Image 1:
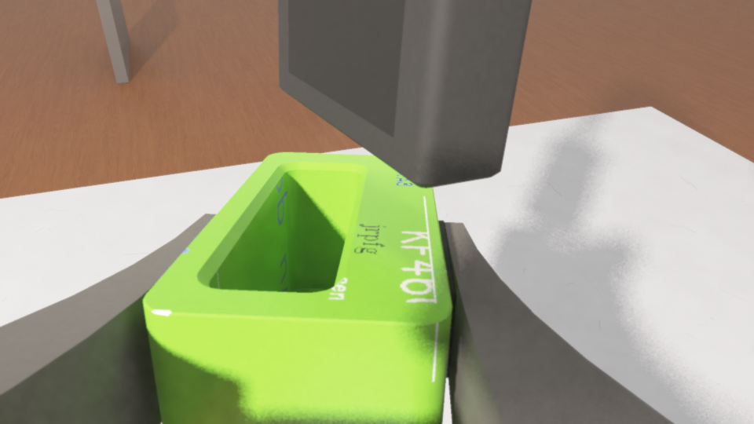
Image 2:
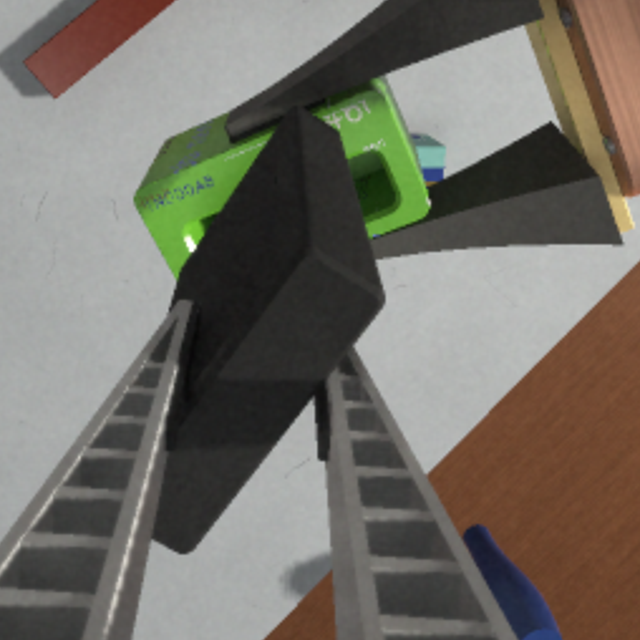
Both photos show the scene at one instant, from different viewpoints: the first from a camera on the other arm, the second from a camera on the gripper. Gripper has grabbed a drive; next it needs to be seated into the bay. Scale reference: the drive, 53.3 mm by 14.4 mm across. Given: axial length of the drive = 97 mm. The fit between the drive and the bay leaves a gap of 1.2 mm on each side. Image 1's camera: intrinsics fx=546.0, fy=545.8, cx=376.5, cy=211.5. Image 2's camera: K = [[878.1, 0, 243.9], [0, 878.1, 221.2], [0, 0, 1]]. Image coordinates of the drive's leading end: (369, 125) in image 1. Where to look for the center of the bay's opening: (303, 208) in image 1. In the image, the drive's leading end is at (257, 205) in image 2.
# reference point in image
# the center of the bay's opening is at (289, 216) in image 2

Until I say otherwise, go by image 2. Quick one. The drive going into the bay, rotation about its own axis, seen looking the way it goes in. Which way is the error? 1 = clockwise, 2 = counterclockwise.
2

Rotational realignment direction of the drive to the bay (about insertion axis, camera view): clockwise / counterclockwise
clockwise

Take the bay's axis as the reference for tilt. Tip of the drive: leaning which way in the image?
Left

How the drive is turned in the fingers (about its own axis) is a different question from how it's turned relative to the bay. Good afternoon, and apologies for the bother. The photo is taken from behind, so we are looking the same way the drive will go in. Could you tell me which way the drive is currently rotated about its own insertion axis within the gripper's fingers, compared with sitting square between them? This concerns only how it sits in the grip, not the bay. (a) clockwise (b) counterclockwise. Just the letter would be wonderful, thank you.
a

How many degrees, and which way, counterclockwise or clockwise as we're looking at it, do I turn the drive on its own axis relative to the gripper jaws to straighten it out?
30 degrees counterclockwise

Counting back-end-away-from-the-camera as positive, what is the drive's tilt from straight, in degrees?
-5 degrees

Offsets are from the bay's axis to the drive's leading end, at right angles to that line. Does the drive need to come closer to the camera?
No.

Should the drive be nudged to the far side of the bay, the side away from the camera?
Yes

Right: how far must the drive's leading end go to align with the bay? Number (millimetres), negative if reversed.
9

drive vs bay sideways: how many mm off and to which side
9 mm, left
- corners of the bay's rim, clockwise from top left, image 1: (286, 163), (362, 165), (331, 288), (200, 283)
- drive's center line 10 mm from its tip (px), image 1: (373, 65)
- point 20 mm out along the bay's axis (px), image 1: (299, 93)
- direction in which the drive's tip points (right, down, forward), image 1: [-0.07, 0.89, 0.44]
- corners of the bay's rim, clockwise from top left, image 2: (183, 227), (375, 149), (400, 205), (211, 278)
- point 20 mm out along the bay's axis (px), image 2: (285, 249)
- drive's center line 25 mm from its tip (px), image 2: (255, 240)
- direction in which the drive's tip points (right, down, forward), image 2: [0.04, -0.33, 0.94]
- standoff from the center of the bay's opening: 14 mm
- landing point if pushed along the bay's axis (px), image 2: (262, 184)
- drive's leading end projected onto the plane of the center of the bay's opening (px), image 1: (368, 205)

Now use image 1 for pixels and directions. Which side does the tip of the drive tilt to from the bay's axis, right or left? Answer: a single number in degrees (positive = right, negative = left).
-2

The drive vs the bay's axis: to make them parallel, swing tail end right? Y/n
no

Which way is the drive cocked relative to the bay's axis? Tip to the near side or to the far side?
far side

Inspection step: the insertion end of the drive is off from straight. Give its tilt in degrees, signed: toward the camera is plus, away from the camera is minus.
-5°
